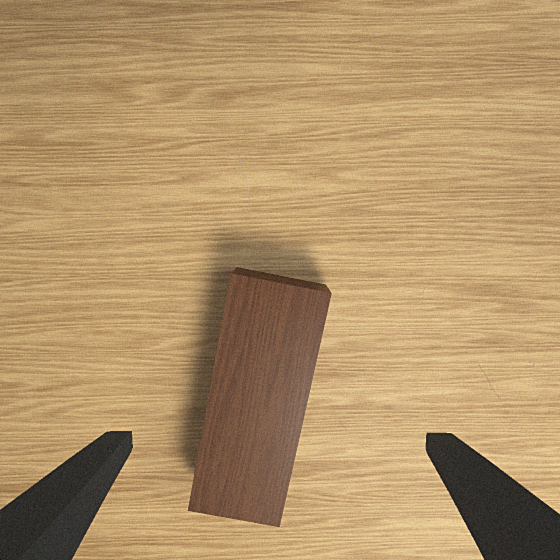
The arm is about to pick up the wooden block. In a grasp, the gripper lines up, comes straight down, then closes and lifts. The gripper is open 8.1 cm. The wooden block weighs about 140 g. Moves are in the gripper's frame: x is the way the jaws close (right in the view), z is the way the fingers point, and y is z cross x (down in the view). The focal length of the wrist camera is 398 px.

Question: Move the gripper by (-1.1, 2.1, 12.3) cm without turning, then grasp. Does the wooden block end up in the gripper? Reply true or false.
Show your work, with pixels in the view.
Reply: Open fingertips: (191, 358) and (329, 359)
Their height above the table: 1.7 cm
Way in: clear.
The fingers overlap it by 1.2 cm from their tips.
Width at the pads: 5.7 cm
Once gripped, the pads press on it about 10° from head-on.
Weight: about 140 g
Center of mass: (257, 395), 2.4 cm horizontally from the middle of where it's gripped
The pads can hold that.
Answer: true

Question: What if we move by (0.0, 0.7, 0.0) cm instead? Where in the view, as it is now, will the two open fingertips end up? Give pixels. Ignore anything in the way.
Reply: (133, 461) and (424, 463)

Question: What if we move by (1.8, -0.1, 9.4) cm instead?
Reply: (235, 336) and (394, 337)
